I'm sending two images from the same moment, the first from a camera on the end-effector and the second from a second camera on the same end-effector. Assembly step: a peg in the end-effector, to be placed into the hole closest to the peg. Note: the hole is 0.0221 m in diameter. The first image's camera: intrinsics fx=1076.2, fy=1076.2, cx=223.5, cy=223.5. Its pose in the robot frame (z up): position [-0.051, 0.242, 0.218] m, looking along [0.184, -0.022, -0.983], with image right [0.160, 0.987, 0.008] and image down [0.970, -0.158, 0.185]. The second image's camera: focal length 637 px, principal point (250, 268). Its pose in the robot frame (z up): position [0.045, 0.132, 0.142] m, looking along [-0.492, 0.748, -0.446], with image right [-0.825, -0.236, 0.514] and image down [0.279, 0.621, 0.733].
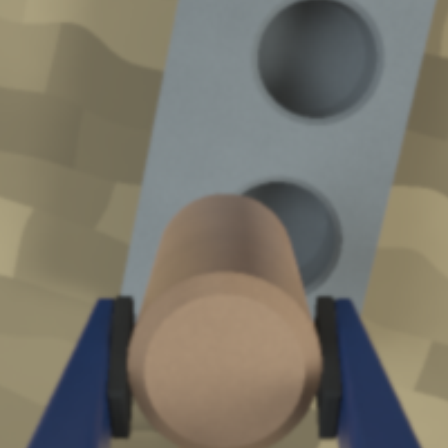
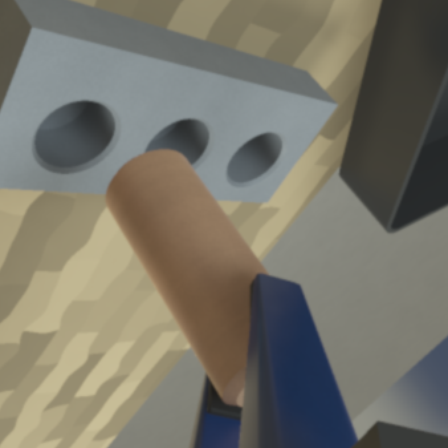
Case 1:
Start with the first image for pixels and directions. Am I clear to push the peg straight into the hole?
No. Shift the peg 0.0102 m right and 0.0029 m down in the image. Then slide it straight in.
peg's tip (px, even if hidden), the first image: (224, 257)
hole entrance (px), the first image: (277, 240)
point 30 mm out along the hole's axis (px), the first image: (288, 277)
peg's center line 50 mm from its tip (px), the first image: (224, 350)
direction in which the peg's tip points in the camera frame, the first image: [0.00, -0.19, 0.98]
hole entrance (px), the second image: (78, 138)
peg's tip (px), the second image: (145, 180)
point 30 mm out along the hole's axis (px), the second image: (126, 218)
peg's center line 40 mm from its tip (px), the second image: (230, 309)
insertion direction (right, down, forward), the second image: [-0.51, -0.73, 0.45]
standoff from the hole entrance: 0.0281 m
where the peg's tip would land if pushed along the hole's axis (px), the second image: (96, 105)
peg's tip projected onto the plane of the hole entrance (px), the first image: (223, 224)
